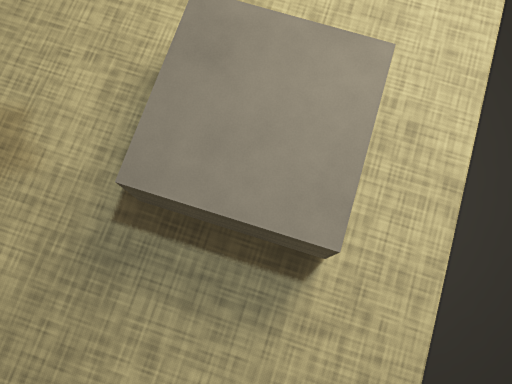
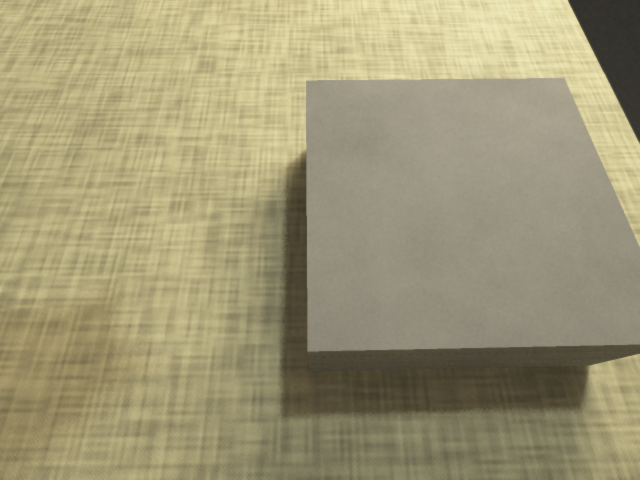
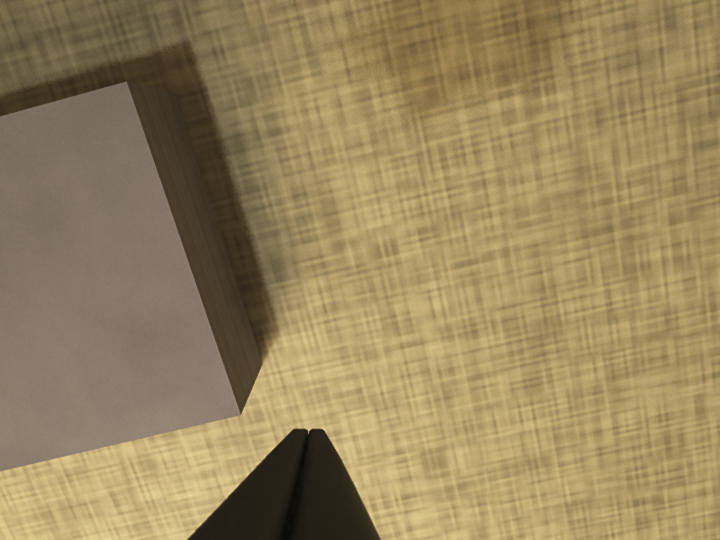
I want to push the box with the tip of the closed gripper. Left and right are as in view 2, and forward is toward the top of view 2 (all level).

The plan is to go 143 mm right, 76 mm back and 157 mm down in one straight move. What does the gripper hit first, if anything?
The box
